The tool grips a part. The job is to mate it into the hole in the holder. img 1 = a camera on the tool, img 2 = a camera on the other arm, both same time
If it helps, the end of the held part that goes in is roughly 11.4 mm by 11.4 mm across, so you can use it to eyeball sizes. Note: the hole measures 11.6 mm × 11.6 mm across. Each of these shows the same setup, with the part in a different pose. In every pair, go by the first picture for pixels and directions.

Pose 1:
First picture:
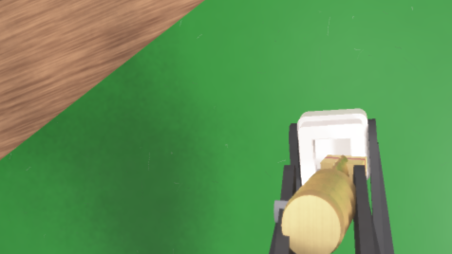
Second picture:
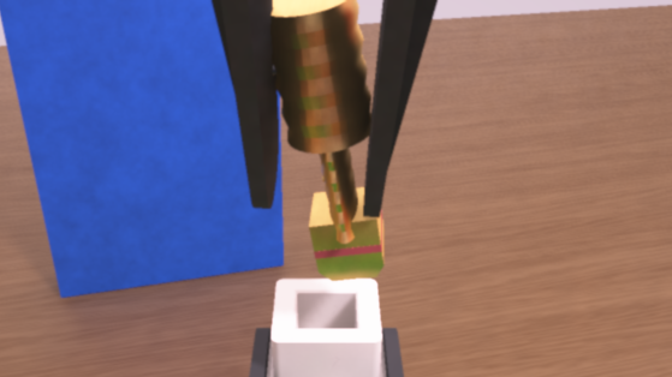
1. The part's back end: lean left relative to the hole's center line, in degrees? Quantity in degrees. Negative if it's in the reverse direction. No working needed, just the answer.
+9.6

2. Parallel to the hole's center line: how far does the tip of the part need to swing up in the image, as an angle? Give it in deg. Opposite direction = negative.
-1.2

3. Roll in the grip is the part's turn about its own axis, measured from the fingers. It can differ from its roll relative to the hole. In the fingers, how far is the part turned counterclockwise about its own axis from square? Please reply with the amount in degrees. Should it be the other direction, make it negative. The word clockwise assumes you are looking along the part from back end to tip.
+0.2
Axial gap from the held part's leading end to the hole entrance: 0.0110 m

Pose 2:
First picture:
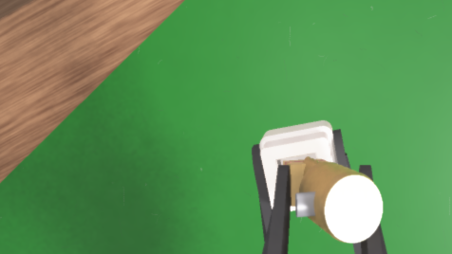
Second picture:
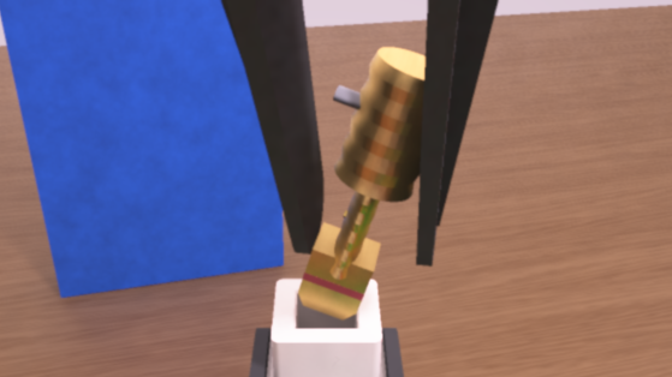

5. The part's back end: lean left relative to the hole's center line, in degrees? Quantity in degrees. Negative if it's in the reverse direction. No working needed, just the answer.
-16.9

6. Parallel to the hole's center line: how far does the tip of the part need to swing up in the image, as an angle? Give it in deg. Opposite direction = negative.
+5.5

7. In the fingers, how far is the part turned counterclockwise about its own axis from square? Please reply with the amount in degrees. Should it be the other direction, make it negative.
+0.8
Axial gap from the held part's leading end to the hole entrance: 0.0017 m

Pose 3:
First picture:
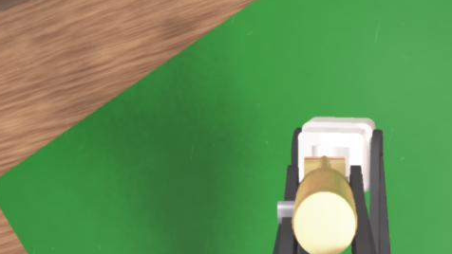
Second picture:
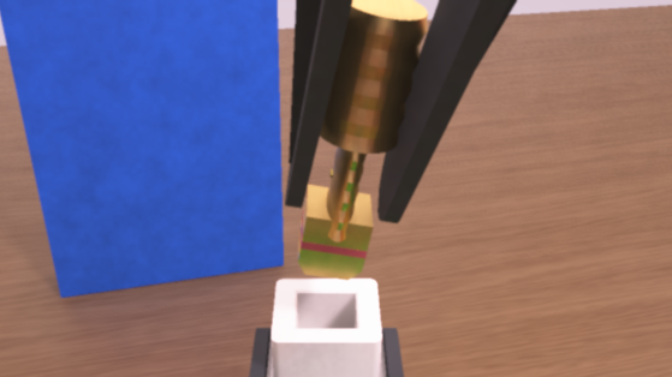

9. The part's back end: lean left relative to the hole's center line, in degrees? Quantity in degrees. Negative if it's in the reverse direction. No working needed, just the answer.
-10.4

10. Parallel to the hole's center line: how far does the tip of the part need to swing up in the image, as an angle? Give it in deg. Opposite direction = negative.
-0.2

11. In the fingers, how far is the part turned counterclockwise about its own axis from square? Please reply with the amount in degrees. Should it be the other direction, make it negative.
0.0
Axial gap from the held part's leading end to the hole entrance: 0.0100 m

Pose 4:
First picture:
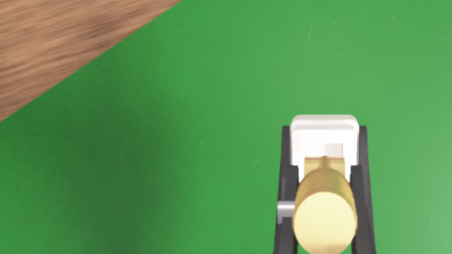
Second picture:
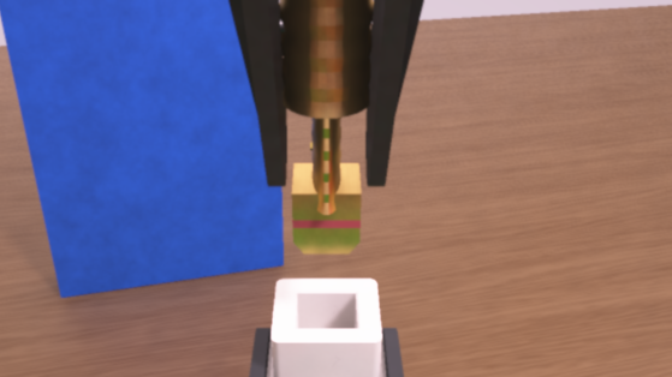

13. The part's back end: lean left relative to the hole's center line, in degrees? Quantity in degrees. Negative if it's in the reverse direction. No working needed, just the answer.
0.0

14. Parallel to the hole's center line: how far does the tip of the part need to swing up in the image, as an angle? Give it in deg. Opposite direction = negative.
0.0

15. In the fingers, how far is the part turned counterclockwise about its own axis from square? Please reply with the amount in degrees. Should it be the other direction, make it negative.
0.0
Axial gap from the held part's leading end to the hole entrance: 0.0150 m
